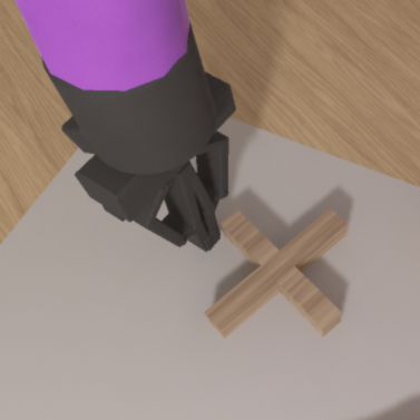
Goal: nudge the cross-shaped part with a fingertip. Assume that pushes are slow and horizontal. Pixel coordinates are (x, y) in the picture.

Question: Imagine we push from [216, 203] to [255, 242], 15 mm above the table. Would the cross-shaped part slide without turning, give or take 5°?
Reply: Yes.
